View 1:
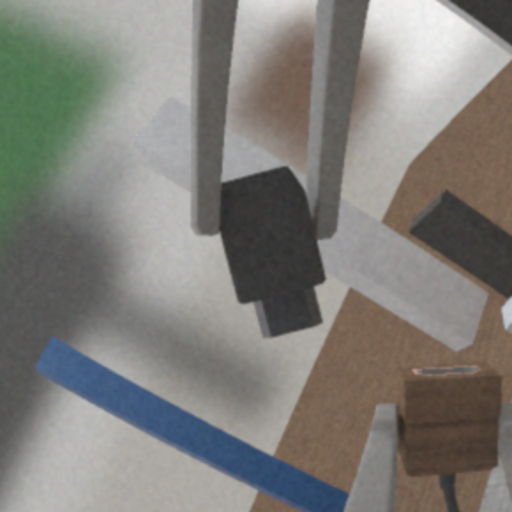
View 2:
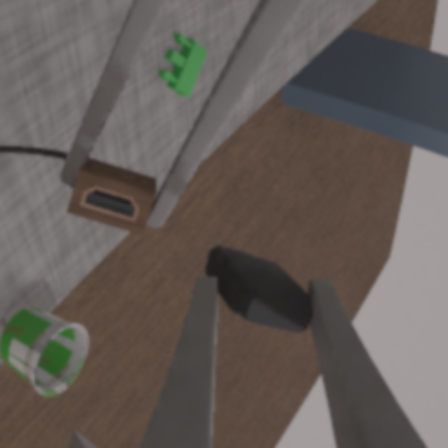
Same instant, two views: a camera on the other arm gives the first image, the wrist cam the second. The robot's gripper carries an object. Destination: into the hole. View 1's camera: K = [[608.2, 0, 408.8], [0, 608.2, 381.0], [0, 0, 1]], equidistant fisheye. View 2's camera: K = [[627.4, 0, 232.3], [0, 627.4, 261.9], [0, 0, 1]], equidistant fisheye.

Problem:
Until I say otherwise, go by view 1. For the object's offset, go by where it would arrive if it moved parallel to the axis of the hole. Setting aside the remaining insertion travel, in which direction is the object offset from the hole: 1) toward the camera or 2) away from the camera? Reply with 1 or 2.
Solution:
1
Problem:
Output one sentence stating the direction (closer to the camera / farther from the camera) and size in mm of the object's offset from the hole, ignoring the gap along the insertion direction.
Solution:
The object is 1.5 mm closer to the camera.
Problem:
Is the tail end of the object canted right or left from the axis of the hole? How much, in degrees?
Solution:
11° left
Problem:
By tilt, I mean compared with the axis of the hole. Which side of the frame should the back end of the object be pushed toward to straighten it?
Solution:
Right
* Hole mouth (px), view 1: [447, 371]
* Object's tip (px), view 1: [293, 330]
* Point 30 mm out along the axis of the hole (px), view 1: [447, 240]
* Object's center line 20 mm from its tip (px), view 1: [270, 244]
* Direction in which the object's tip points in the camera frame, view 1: [0.21, 0.93, 0.31]
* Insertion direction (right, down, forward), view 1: [0.01, 0.96, 0.29]
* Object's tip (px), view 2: [232, 256]
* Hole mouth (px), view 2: [110, 202]
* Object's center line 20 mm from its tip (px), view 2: [256, 286]
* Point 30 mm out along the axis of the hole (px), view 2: [100, 231]
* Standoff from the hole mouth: 11.0 mm
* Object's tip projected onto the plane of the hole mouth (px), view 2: [228, 244]
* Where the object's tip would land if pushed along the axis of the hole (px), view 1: [296, 377]
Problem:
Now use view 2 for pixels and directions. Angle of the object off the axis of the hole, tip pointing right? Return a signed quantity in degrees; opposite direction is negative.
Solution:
-11
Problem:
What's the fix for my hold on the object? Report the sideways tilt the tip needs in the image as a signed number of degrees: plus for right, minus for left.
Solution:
11°
